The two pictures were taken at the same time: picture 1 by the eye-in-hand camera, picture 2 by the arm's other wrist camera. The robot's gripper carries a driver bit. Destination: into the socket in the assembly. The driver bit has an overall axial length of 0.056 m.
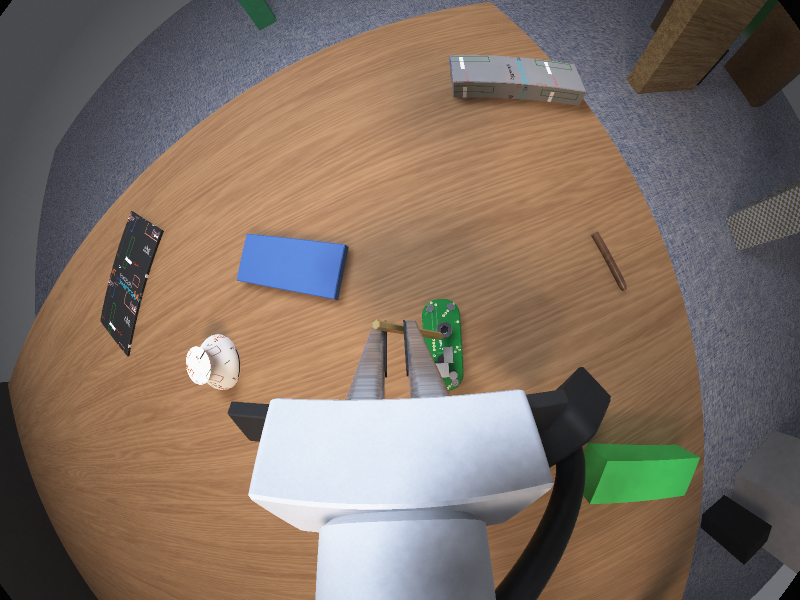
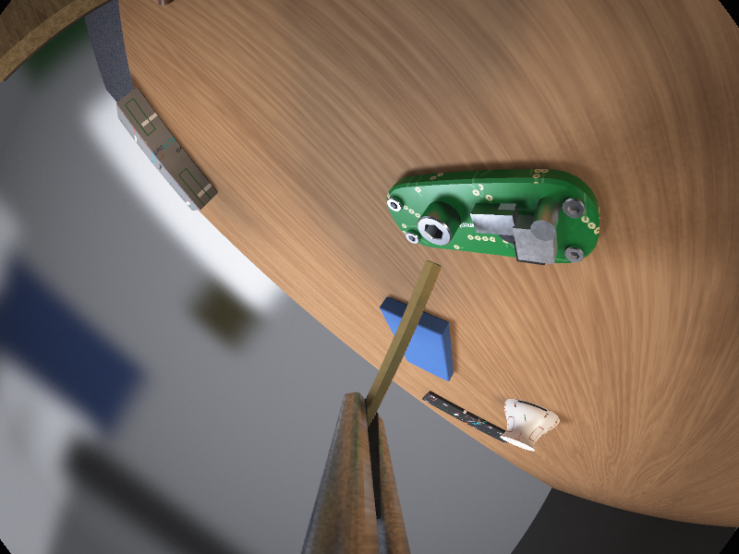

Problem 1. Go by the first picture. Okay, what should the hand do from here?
Swing the driver bit's rear end 28° right and 7° down in the image, pivoting on its tip. Move the driver bit 2 mm right and 3 mm up in the image. Then push it straight in.

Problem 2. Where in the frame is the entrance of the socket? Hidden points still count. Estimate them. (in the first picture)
[444, 329]

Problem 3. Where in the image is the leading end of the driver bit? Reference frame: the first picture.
[440, 336]

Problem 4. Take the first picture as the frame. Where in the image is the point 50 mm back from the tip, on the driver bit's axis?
[384, 326]

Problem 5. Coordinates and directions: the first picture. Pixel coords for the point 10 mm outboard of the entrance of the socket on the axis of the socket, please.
[444, 330]

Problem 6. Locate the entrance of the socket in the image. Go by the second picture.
[433, 232]

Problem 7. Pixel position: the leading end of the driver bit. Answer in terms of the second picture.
[434, 263]

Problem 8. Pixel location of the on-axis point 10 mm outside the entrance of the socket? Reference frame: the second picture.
[414, 261]

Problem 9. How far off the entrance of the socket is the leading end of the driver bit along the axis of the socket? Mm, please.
8 mm

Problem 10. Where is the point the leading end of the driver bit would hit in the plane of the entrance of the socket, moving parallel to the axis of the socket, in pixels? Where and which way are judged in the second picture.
[447, 240]

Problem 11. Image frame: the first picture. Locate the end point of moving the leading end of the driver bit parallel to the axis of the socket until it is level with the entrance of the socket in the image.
[440, 335]

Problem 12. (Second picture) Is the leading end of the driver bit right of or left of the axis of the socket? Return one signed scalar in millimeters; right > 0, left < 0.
4

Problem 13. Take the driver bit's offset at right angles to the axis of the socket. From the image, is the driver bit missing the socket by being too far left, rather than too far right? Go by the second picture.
No
